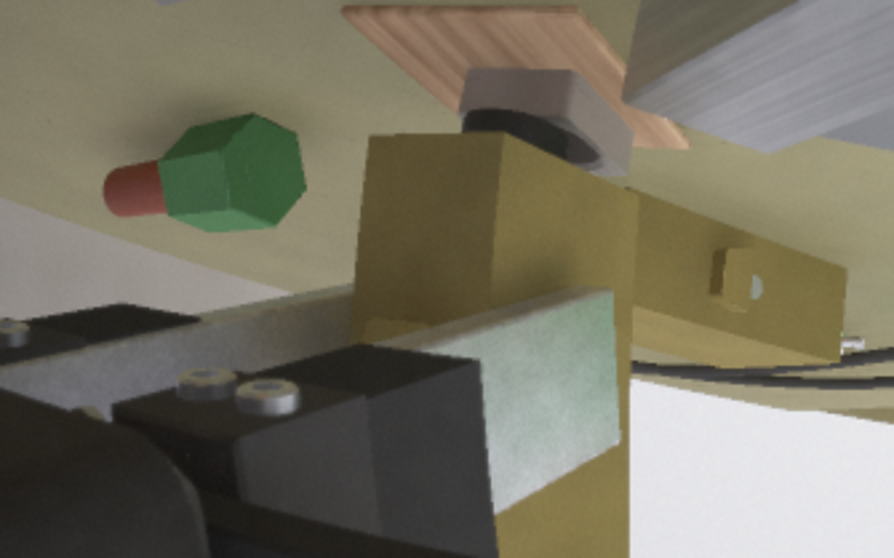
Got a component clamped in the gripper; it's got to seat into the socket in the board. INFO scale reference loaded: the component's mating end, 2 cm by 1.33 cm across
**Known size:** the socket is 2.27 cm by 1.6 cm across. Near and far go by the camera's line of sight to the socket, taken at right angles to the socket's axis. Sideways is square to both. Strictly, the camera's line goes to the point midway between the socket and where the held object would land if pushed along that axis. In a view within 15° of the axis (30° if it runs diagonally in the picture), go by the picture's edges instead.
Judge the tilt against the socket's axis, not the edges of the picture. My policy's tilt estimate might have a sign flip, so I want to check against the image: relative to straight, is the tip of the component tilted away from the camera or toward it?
The tip is tilted toward the camera.
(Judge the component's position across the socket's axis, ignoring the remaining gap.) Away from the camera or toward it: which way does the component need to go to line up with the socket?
away
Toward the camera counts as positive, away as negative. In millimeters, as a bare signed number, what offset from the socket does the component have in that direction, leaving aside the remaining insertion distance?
14
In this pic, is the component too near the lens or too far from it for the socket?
Too near
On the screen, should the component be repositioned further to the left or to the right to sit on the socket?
It should be repositioned further to the right.
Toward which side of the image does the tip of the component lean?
Left
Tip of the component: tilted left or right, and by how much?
Left by 5°
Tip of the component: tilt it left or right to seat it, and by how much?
Right by 5°
